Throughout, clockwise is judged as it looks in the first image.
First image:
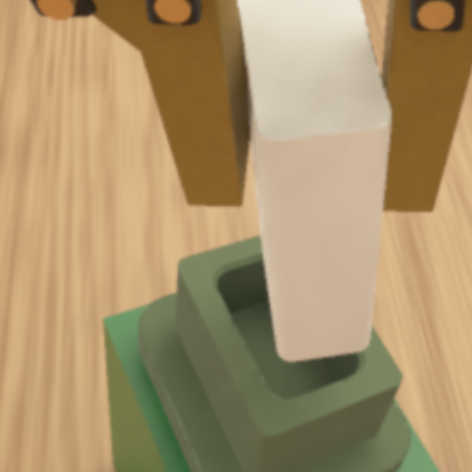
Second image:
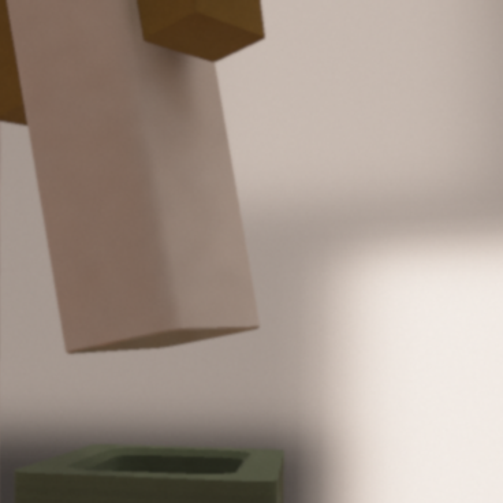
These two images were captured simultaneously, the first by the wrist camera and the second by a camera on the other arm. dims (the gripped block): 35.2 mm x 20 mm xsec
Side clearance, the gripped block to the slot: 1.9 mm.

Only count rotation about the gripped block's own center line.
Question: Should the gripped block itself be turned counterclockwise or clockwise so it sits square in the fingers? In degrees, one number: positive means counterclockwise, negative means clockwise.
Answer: -11
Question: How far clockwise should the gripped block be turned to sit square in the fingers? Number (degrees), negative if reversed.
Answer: 11
